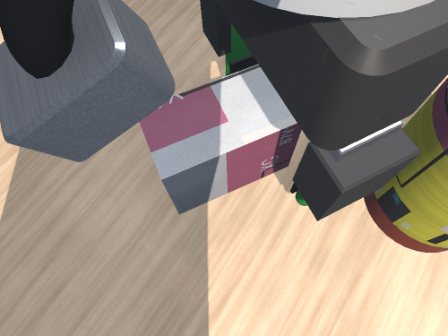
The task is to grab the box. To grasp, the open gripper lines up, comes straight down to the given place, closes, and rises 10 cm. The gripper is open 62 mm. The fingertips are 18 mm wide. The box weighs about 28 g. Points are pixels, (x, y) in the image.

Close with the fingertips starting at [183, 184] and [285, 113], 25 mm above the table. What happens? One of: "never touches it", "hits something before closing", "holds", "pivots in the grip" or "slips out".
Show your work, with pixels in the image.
Way in: a finger hits the box at [180, 172].
Answer: hits something before closing
